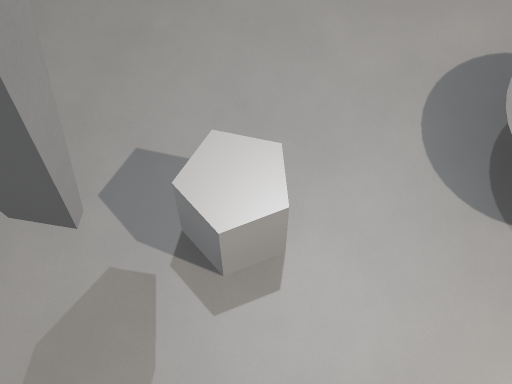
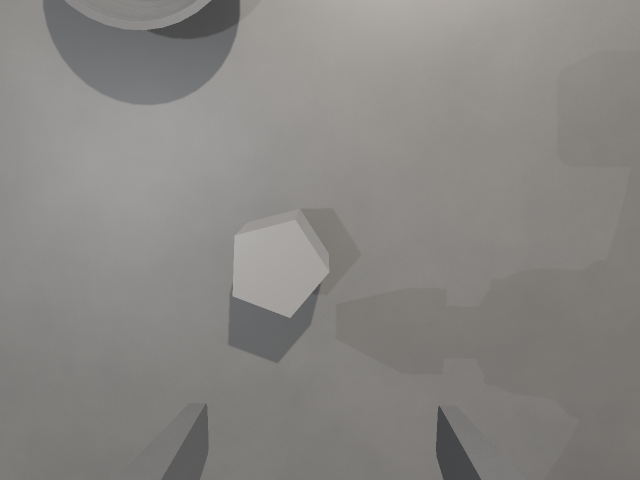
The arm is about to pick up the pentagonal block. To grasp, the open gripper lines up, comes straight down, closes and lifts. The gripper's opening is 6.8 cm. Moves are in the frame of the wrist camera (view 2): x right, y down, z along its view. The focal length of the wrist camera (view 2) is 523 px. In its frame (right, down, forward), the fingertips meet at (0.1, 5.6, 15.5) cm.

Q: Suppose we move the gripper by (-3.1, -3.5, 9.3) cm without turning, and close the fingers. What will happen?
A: It's held firmly, and lifts cleanly.

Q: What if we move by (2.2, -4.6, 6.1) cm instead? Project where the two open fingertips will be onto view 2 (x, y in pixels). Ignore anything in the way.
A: (293, 262) and (457, 263)

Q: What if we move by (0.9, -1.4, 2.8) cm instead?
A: (250, 357) and (444, 359)

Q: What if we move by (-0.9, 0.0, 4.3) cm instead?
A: (208, 385) and (387, 387)

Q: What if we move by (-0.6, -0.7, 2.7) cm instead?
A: (207, 378) and (402, 380)

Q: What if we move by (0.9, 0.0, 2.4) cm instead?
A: (249, 401) and (447, 403)

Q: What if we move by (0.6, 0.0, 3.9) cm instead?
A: (245, 389) and (428, 390)
